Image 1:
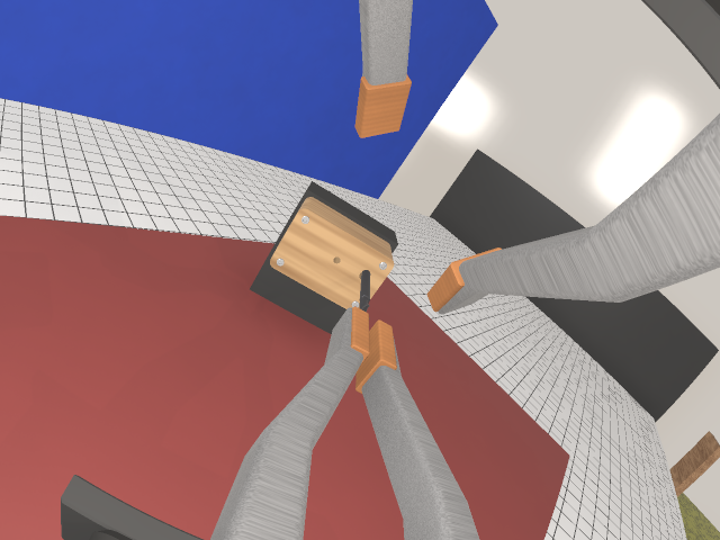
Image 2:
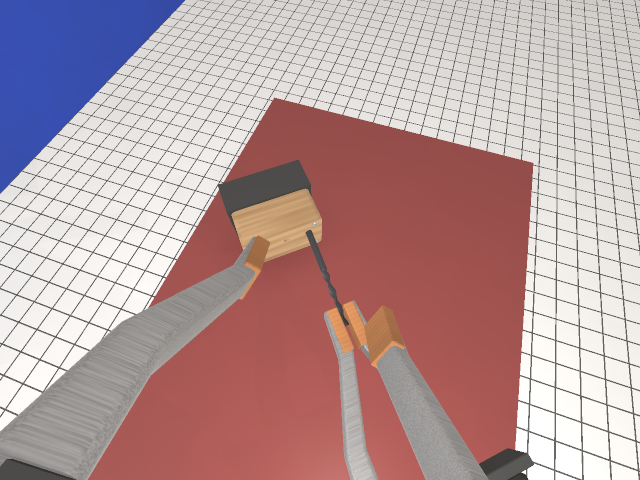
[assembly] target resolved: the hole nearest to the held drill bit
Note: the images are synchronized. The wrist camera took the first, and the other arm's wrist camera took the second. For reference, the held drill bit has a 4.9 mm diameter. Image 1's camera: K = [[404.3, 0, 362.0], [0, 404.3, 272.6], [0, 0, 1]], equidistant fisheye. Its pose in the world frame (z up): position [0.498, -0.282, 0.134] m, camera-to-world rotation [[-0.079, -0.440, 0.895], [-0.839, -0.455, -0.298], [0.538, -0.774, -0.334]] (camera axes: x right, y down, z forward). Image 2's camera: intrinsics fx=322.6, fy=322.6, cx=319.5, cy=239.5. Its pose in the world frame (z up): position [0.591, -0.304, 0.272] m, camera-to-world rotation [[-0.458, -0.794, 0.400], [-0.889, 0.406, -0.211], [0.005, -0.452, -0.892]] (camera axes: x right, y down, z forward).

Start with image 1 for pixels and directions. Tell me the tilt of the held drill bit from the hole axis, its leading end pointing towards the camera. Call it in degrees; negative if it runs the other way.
-1
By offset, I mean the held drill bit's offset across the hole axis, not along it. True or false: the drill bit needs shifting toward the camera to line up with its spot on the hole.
False
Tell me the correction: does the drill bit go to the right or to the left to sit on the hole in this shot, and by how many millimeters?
To the left, 1.0 millimeters
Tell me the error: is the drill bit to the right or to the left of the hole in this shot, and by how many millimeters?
To the right, 1.0 millimeters
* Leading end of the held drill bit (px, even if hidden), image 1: [366, 273]
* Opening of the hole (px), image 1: [364, 276]
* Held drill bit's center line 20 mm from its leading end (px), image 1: [365, 288]
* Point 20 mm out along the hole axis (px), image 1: [364, 292]
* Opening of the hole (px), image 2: [308, 232]
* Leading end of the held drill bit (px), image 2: [308, 231]
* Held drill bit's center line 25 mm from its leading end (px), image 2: [320, 260]
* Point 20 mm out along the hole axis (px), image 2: [318, 254]
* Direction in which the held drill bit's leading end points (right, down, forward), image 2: [-0.35, -0.84, 0.42]
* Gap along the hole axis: 0.2 mm
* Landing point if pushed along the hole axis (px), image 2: [308, 231]
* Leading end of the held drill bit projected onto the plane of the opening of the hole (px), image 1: [365, 273]
